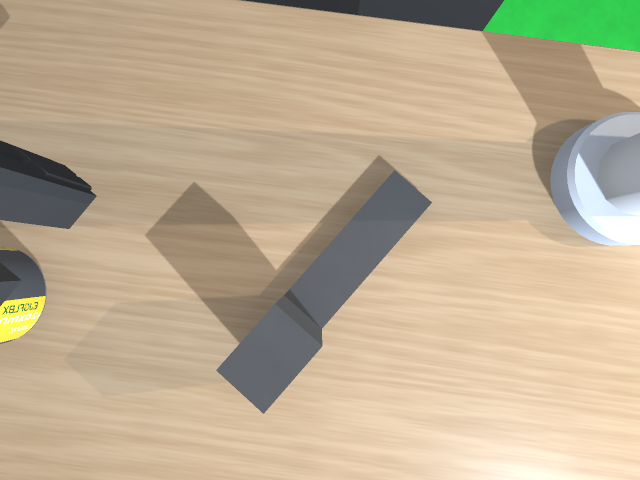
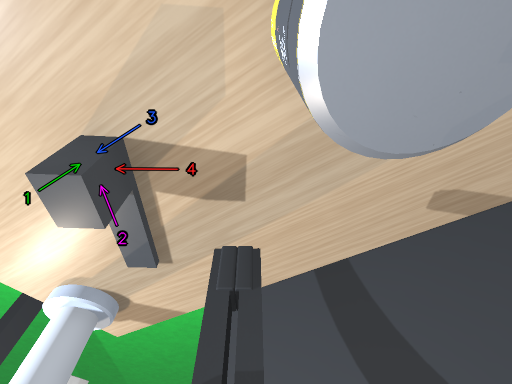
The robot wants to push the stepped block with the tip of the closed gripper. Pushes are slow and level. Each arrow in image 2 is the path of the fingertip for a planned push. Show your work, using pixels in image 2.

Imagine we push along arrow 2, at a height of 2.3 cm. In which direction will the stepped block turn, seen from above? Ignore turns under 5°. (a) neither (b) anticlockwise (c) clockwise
Center of mass: [106, 198]
Path: [116, 225] to [101, 186]
The line of the push goes through the center of mass.
That leaves almost no lever to turn it.
Answer: a
